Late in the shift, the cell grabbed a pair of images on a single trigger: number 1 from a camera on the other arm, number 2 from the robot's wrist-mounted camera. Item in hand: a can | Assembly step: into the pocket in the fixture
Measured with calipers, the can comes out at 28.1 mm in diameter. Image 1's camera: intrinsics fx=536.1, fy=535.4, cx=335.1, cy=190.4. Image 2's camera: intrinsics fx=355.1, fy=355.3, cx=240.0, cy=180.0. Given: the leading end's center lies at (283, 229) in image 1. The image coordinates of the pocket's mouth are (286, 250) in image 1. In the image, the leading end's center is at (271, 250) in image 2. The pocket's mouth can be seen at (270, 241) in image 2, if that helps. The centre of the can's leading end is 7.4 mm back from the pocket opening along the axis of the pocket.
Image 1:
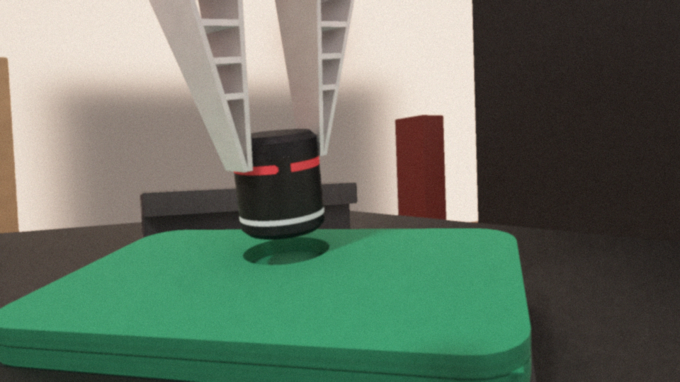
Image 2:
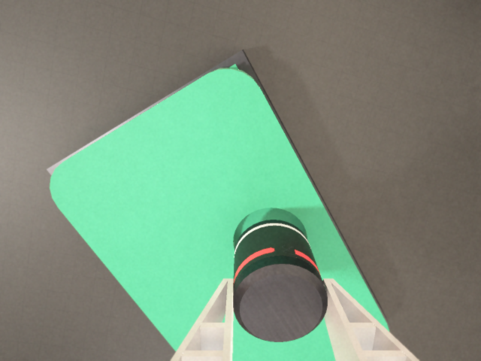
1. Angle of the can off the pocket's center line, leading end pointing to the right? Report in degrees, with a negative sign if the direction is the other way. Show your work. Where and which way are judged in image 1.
Leading end at (283, 229)
30 mm back along its center line: (274, 140)
If it were straight, that would be at (274, 140)
The difference has a component of 0.2 px to the left
At about 3.09 px/mm, that's 0.2 / 3.09 = 0.1 mm
Its back end leans asin(0.1 / 30) = 0° that way
Answer: 0

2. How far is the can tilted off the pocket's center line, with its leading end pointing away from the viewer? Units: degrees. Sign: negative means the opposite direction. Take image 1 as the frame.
0
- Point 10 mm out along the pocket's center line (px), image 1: (283, 221)
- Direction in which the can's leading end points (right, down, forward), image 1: [0.09, 0.98, 0.20]
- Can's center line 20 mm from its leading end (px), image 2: (276, 283)
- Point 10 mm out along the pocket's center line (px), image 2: (272, 255)
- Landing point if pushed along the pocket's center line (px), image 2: (270, 241)
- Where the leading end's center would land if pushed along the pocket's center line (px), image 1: (286, 250)

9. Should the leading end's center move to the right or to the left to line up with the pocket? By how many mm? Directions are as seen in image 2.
0.0 mm
